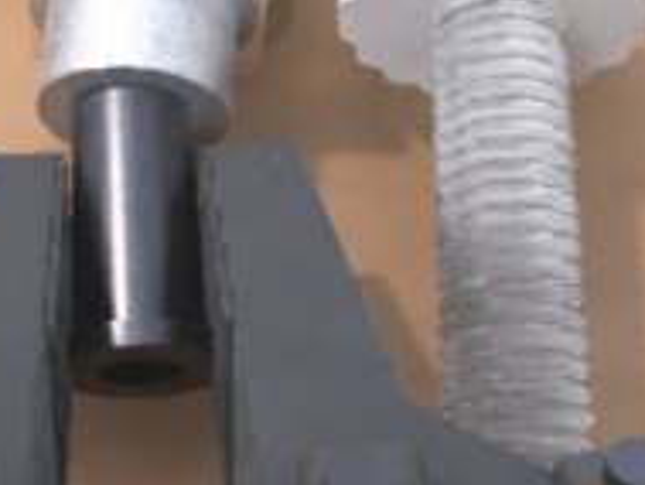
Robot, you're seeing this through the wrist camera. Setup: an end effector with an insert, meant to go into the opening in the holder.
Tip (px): [131, 117]
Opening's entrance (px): [132, 116]
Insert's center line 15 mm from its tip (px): [137, 273]
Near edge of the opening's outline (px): [136, 82]
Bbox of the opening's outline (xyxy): [66, 81, 200, 147]
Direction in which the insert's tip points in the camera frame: [-0.03, -0.89, 0.45]
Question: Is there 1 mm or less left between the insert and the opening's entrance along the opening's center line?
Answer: Yes
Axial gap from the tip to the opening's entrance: 0.8 mm
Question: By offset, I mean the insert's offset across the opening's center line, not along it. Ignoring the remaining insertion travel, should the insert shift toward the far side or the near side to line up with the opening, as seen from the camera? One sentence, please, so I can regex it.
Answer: It should shift toward the far side.
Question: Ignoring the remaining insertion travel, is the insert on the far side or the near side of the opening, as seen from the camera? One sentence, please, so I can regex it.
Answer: It is on the near side.
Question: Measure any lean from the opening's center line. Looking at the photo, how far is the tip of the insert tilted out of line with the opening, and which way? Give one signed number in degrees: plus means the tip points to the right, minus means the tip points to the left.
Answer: -7°
